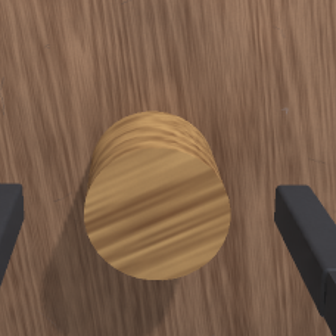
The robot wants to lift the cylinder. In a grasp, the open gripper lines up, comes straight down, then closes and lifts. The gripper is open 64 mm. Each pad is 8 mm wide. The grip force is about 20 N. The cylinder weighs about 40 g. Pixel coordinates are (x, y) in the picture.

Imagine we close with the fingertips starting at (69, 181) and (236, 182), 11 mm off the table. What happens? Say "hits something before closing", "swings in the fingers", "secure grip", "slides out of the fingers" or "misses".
secure grip
